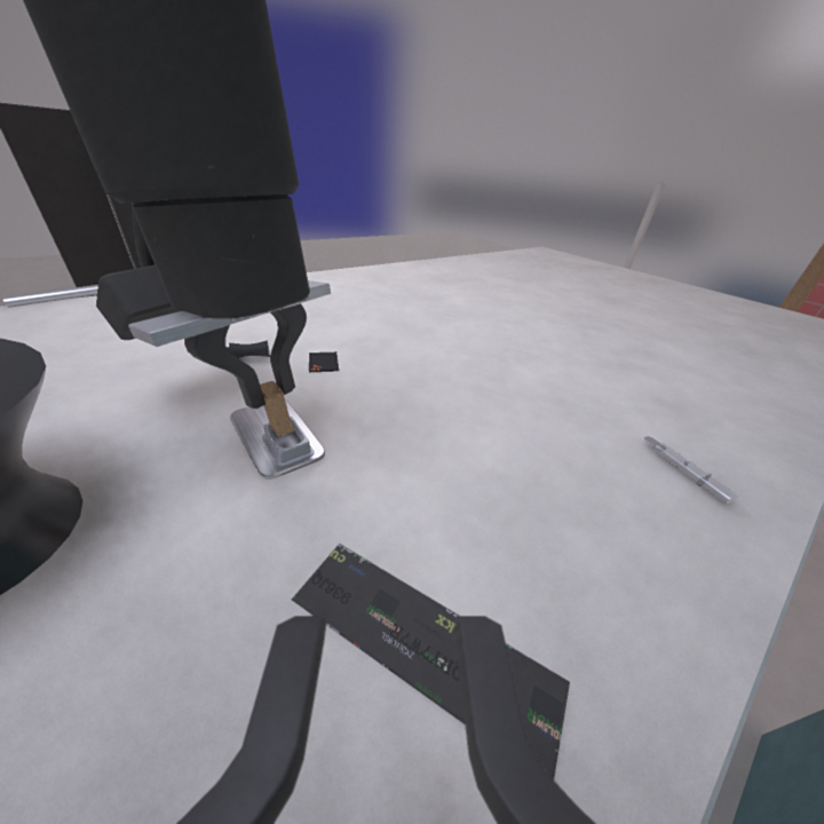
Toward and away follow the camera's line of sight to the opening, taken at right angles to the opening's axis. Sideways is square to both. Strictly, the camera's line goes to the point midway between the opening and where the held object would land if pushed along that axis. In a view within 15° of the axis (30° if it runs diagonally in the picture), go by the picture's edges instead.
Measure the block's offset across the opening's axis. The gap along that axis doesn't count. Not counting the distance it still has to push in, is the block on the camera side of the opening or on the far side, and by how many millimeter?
On the far side, 2.2 mm.

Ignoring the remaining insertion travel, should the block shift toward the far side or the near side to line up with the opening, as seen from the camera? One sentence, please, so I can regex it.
It should shift toward the near side.

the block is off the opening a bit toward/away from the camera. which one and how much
away, 2.2 mm

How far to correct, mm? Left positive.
-1.9 mm

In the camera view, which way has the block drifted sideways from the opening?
To the left

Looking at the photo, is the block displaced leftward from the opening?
Yes

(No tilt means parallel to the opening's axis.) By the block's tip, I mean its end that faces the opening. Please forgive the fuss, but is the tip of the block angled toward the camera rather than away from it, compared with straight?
Yes

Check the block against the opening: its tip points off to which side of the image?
Right

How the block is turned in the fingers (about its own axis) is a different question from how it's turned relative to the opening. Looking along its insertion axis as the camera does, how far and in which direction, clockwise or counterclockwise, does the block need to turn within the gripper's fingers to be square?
It needs to turn 20.2° counterclockwise in the fingers.

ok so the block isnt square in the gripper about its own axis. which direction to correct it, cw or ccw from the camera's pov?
ccw

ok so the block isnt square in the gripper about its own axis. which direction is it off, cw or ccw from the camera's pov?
cw
